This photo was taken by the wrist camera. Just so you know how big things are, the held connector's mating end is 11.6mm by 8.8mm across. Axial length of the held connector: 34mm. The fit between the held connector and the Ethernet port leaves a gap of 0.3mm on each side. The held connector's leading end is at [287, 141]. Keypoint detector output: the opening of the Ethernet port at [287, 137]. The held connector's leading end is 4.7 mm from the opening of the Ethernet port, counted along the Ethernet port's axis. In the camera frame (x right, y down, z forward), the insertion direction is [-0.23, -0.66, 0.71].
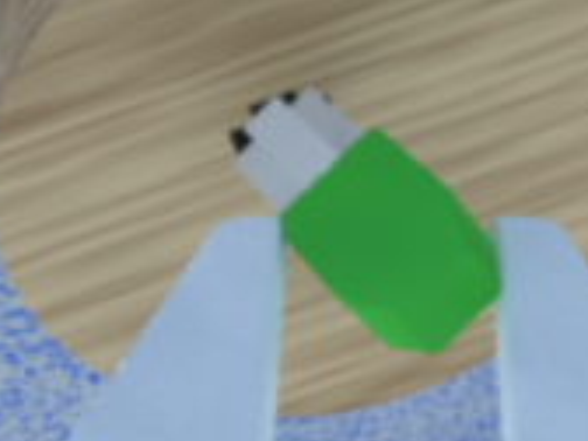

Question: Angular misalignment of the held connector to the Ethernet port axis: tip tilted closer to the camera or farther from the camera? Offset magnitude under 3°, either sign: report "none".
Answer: Farther

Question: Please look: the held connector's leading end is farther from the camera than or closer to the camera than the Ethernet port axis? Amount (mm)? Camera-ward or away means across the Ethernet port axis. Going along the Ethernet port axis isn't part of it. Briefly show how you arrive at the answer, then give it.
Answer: Tip at [287, 141], Ethernet port at [287, 137]
Gap along the axis ≈ 4.7 mm
Pushed straight in, it lands at [280, 117]
Its miss has a component of 21.0 px closer to the camera
Scale that way ≈ 7.18 px/mm
Offset = 21.0 / 7.18 = 2.9 mm
=> Closer, 2.9 mm

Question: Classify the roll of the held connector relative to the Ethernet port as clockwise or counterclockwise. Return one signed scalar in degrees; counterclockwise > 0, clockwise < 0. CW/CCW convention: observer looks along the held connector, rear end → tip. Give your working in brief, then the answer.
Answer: Across its tip, its midline runs from [249, 178] to [325, 104]
Matched to the Ethernet port, that would run from [242, 167] to [331, 115]
So it's rolled about 17° counterclockwise
=> 17

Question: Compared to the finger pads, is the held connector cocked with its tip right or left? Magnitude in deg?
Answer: Left, 29°

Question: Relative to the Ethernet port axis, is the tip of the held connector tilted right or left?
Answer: Left

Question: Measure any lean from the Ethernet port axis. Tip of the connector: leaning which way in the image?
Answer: Left

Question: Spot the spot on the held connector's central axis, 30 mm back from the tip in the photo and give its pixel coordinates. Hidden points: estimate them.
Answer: [427, 279]

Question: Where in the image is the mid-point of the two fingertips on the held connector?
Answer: [388, 232]

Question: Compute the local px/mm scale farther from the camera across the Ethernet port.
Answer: 7.1

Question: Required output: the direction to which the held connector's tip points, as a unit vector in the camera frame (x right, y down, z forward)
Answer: [-0.49, -0.50, 0.71]
